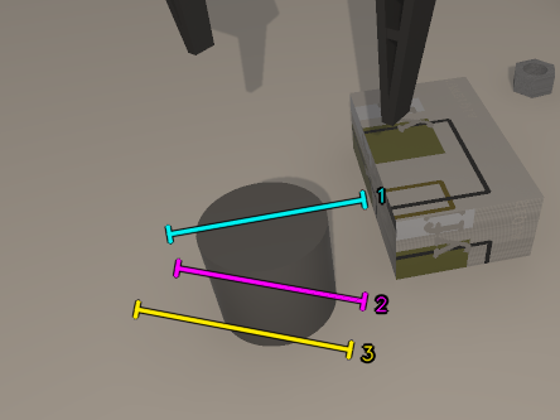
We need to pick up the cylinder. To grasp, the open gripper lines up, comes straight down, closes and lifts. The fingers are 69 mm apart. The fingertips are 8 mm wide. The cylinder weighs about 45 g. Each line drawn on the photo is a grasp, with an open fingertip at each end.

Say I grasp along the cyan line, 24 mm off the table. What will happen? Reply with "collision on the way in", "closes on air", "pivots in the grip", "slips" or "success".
slips
